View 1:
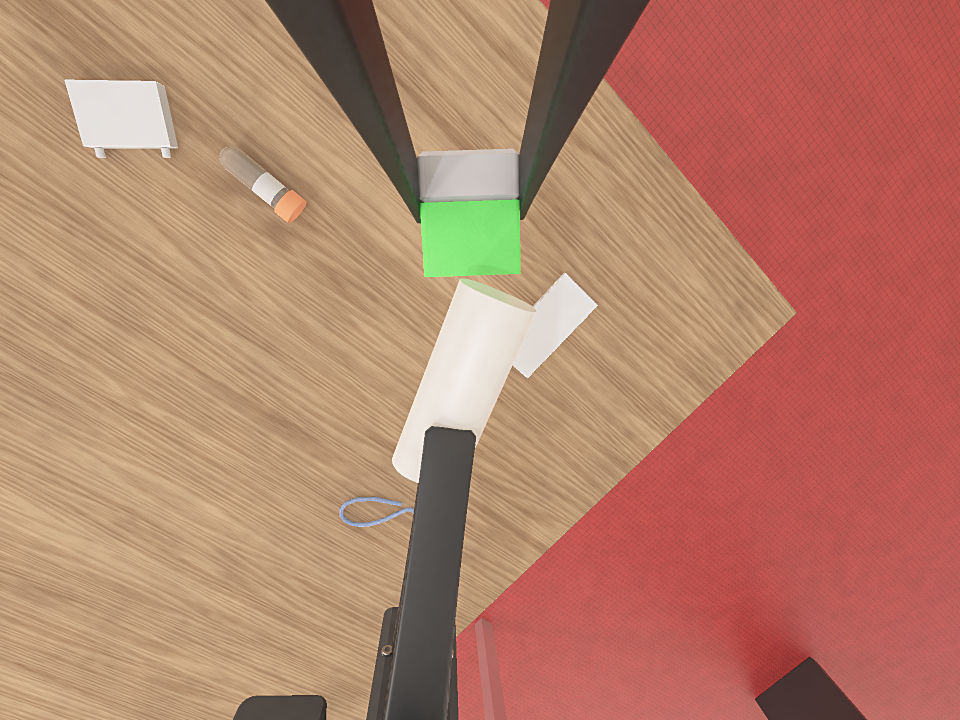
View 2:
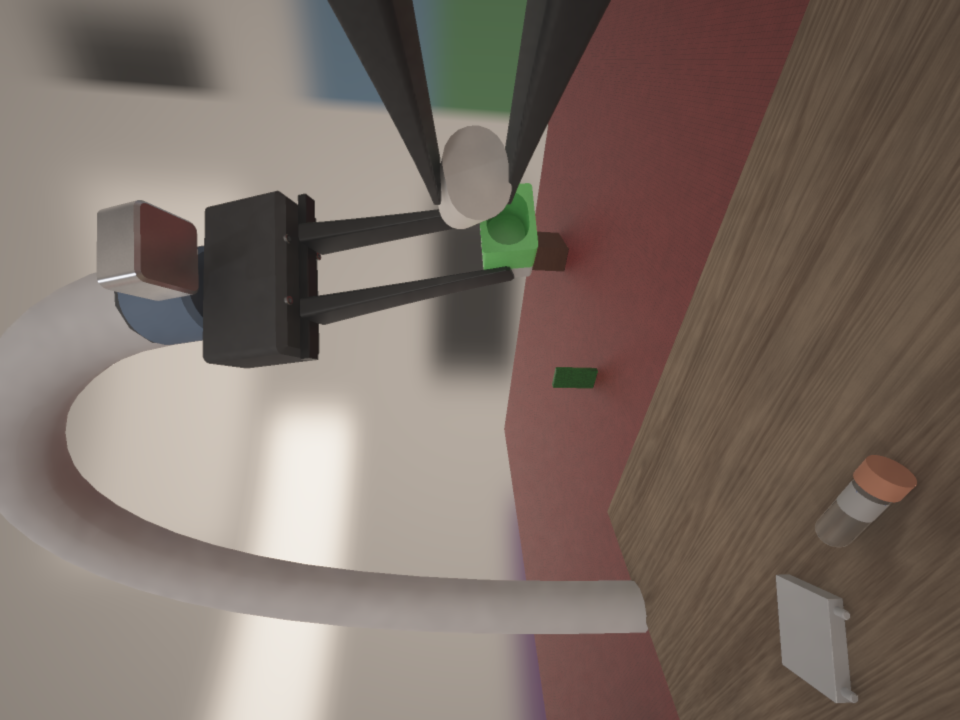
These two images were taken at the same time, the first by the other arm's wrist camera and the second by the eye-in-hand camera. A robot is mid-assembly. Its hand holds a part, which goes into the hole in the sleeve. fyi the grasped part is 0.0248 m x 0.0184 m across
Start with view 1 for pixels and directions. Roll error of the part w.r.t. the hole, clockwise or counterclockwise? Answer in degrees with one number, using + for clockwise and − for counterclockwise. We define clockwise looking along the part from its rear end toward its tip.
-8.1
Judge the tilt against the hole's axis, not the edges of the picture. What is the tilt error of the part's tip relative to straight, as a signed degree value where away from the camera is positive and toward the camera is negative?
-7.3°
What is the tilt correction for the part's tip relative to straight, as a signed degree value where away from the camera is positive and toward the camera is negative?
+7.3°
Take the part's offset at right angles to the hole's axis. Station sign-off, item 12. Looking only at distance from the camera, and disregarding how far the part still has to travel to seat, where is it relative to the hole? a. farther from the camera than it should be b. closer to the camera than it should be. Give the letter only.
b
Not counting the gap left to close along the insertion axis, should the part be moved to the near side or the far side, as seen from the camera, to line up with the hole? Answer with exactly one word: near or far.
far
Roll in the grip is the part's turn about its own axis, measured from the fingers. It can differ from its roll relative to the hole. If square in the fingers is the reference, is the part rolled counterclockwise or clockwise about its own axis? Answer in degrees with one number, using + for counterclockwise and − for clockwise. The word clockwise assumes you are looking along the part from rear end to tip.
10.9
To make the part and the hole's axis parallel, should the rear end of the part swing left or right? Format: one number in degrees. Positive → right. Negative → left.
23.7
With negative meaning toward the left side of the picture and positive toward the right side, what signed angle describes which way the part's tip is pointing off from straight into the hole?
+23.7°
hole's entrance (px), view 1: [472, 275]
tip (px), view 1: [498, 294]
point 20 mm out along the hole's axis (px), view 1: [474, 333]
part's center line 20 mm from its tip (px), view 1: [473, 353]
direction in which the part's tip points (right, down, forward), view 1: [0.37, -0.88, -0.31]
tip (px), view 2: [458, 198]
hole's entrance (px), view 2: [507, 217]
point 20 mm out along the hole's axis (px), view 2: [509, 193]
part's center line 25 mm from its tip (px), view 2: [464, 191]
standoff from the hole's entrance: 6 mm
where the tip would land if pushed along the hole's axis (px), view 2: [459, 205]
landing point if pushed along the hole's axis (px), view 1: [497, 274]
